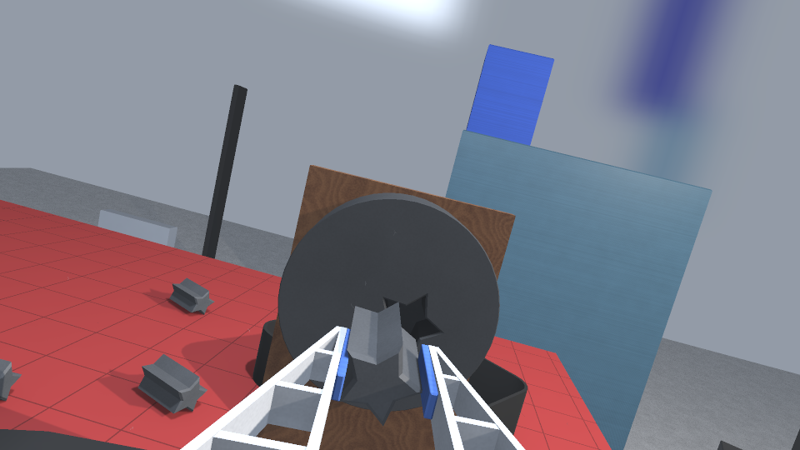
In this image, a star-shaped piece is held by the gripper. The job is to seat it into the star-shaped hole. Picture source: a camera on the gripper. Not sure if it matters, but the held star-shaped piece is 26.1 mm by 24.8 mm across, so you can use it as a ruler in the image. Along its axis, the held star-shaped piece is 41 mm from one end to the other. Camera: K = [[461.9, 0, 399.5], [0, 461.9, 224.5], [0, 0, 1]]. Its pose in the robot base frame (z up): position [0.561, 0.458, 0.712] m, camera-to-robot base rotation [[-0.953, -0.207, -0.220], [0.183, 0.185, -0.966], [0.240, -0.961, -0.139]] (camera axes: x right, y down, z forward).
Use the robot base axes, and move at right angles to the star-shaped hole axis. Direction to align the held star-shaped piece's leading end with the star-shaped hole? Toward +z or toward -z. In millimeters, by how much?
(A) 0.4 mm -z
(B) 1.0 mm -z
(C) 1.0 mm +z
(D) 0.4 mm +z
B

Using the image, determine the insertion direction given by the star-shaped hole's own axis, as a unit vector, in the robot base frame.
[-0.16, -0.99, 0.00]

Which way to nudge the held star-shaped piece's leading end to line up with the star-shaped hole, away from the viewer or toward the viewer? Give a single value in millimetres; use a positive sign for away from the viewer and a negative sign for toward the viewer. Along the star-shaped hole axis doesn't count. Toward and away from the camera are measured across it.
+4.2

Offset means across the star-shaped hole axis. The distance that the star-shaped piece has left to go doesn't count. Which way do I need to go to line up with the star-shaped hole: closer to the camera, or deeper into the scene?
Deeper into the scene.

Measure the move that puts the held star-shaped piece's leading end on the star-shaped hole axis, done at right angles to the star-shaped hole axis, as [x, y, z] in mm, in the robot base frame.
[-11.5, 1.8, -1.0]

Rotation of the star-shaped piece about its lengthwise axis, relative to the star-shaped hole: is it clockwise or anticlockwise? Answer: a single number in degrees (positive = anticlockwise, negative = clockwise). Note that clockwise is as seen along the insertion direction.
+1

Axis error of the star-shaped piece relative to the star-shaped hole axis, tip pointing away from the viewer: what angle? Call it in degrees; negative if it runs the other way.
0

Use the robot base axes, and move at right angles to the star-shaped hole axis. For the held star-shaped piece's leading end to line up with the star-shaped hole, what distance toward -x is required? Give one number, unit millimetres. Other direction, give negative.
+11.5

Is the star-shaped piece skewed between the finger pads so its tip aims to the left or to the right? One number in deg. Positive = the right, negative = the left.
0

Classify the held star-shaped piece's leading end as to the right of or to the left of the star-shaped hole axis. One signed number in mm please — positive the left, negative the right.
+10.9

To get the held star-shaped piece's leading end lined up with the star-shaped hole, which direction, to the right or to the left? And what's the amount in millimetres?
10.9 mm right

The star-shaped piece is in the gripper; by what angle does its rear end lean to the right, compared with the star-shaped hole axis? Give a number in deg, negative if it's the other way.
0

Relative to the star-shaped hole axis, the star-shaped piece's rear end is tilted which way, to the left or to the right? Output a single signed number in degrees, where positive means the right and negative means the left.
0
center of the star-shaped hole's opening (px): (407, 324)
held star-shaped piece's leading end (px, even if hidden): (379, 331)
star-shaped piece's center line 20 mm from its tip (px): (379, 353)
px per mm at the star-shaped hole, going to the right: 2.4
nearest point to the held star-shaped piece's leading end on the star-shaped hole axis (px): (409, 340)
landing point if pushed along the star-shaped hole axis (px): (380, 316)
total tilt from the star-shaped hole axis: 0°
